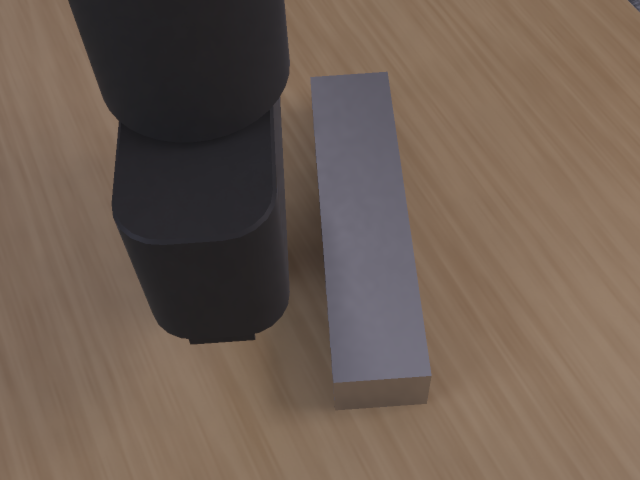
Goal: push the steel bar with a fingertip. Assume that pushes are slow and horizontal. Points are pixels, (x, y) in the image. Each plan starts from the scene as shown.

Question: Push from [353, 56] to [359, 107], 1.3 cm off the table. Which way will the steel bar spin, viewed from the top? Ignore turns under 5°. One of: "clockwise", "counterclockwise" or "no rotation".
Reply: no rotation

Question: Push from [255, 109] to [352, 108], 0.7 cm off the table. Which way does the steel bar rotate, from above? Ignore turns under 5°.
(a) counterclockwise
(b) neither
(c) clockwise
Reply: c

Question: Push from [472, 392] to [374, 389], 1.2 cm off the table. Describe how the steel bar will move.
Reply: It slides, and turns clockwise by about 20° (seen from above).
